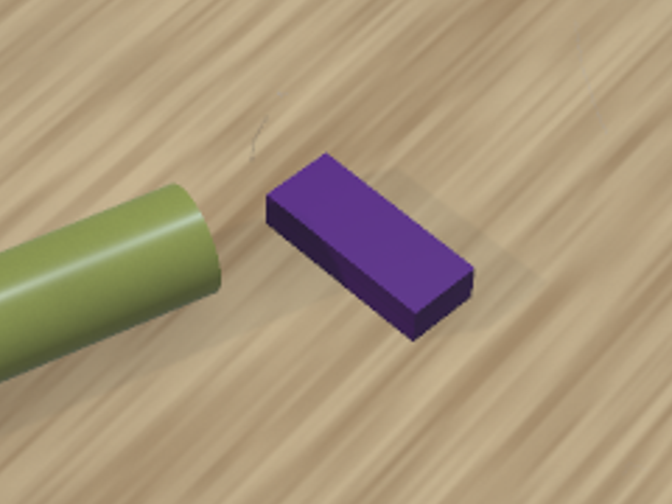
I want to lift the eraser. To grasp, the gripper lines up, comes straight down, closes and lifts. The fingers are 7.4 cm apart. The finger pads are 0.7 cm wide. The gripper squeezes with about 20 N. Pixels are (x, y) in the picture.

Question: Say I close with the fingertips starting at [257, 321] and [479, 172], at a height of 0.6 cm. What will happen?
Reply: It's held firmly, and lifts cleanly.
